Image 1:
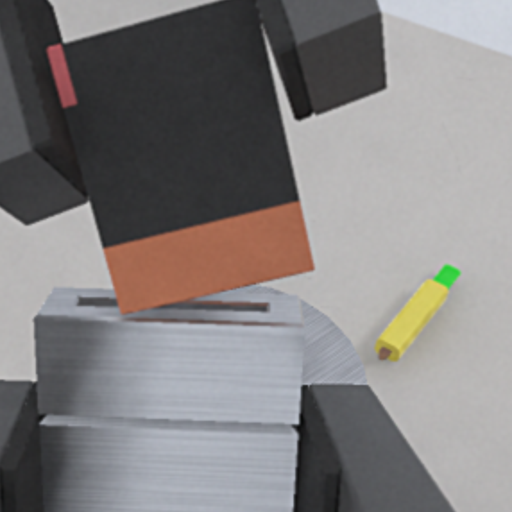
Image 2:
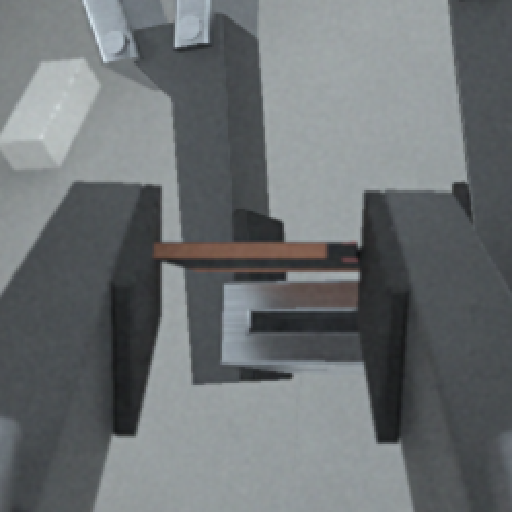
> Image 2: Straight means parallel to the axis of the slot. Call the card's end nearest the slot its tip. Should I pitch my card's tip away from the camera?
No.

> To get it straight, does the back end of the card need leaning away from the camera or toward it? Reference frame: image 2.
Away from the camera

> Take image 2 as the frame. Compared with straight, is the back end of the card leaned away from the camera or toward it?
Toward the camera

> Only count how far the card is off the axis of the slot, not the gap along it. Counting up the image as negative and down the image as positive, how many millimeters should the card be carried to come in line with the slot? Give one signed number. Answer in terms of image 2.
+5.5 mm

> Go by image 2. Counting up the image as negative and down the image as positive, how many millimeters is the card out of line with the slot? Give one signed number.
-5.5 mm

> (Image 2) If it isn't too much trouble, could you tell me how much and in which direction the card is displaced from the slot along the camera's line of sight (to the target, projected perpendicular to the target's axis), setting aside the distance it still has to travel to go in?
8.2 mm away from the camera

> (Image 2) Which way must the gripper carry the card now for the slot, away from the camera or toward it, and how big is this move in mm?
Toward the camera, 8.2 mm.
